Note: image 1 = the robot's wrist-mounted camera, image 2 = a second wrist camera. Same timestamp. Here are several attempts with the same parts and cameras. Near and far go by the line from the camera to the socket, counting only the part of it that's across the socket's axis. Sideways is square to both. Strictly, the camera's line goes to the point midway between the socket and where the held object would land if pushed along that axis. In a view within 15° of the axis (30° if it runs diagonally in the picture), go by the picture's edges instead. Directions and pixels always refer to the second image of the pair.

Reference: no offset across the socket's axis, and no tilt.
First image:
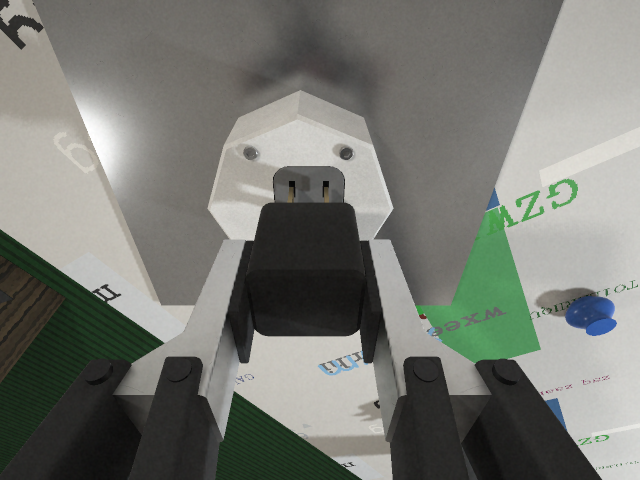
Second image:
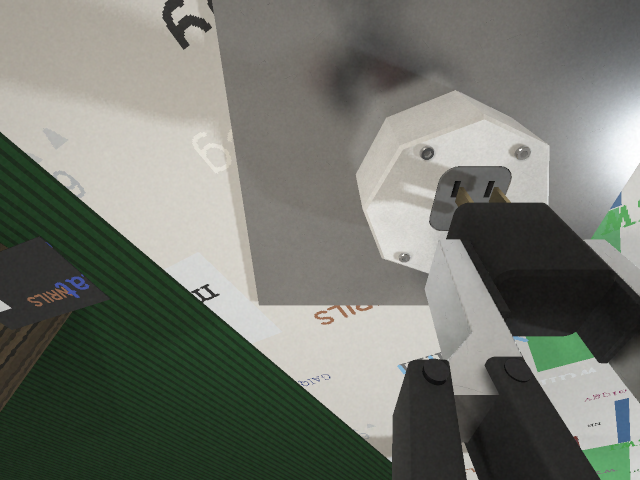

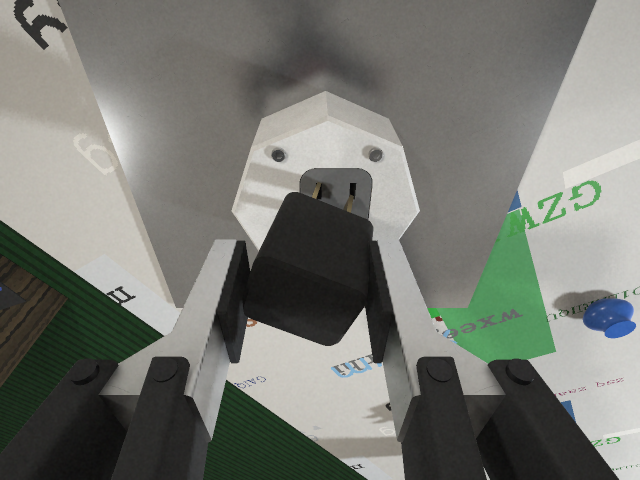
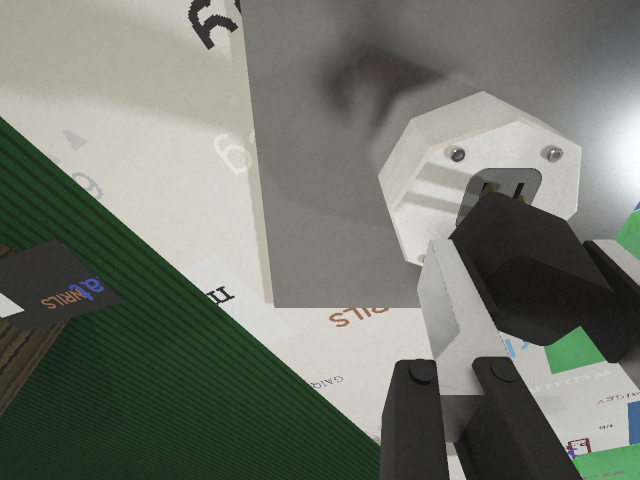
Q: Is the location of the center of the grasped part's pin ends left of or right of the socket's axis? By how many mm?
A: 2 mm left

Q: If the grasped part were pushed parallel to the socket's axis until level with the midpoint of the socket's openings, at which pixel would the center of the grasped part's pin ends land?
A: (489, 202)

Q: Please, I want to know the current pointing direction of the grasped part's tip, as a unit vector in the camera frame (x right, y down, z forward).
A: [0.18, -0.62, 0.76]

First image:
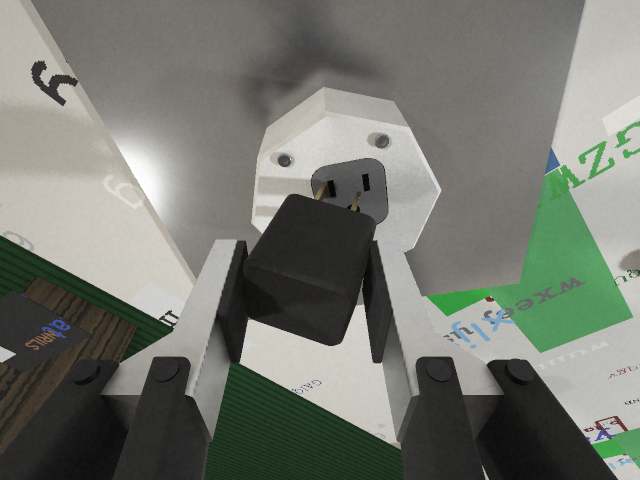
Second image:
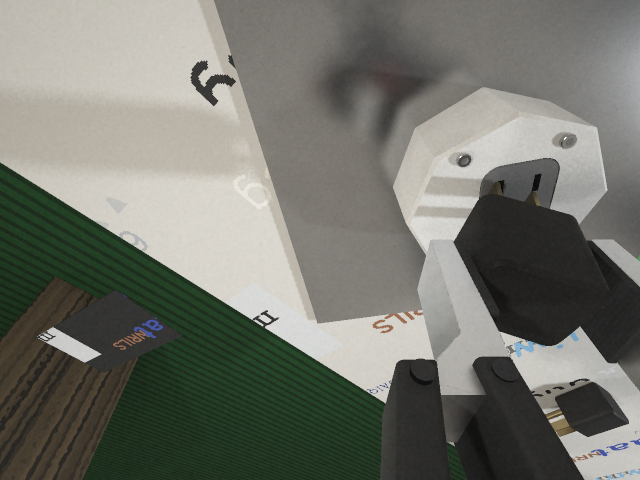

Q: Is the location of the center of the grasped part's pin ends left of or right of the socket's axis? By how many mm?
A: 5 mm left

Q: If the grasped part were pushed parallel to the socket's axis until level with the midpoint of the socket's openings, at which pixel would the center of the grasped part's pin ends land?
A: (501, 202)

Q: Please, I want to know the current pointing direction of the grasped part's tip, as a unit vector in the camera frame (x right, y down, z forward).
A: [0.28, -0.63, 0.73]

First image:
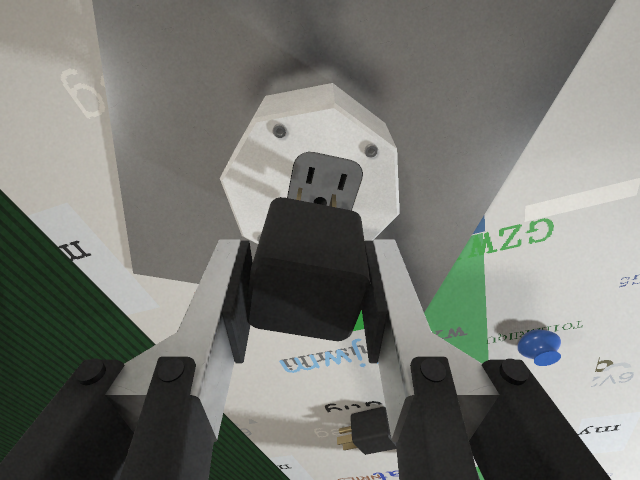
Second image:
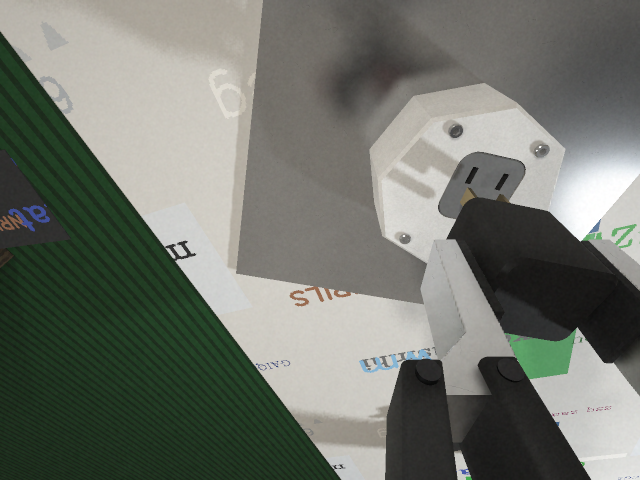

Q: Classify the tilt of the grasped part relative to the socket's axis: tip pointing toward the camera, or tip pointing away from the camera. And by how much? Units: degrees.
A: 2.3° away

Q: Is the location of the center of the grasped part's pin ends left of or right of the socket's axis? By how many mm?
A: 6 mm left

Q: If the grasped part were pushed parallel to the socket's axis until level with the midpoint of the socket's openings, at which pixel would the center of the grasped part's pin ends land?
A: (467, 199)

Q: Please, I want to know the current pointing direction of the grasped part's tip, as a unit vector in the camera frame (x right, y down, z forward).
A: [0.04, -0.58, 0.82]

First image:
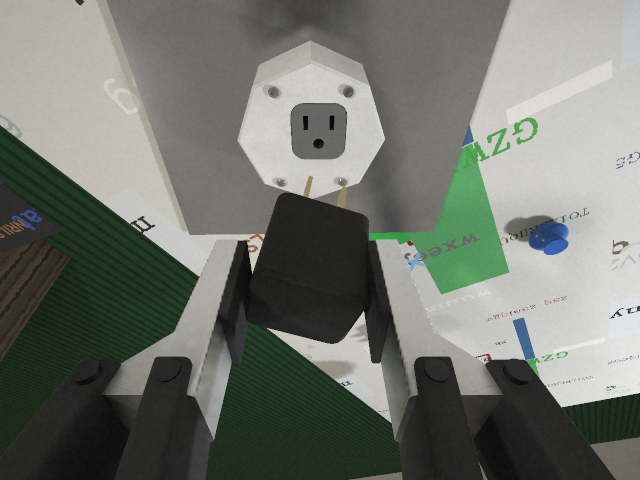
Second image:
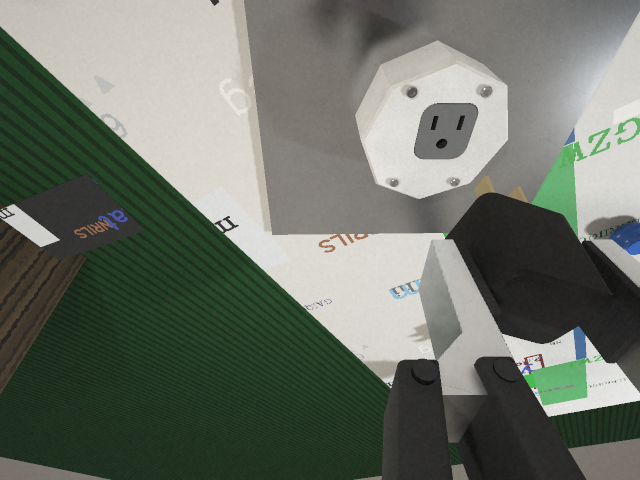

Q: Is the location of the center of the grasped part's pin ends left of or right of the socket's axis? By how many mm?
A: 1 mm right

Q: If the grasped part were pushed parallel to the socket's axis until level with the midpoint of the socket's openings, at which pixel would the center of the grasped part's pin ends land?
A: (445, 129)

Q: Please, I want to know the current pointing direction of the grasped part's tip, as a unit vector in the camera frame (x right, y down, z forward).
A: [0.12, -0.70, 0.70]
